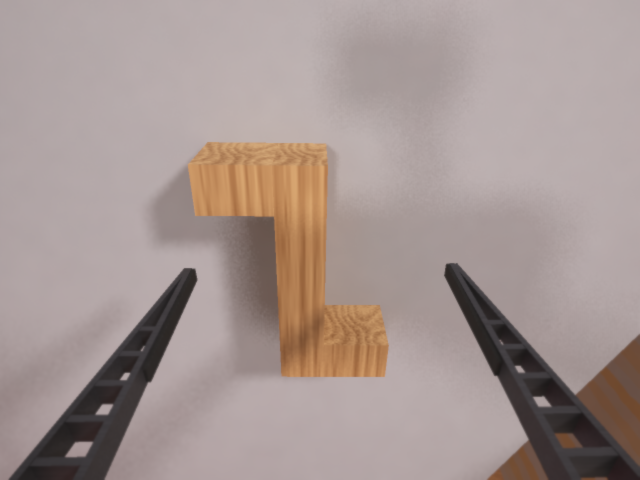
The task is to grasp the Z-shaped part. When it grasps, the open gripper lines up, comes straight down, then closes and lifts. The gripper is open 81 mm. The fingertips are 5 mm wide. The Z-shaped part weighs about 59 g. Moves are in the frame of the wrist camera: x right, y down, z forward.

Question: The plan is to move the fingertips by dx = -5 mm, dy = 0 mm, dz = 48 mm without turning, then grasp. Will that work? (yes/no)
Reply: yes

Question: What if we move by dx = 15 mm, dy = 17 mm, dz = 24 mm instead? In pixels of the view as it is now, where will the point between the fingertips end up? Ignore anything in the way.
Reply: [359, 312]
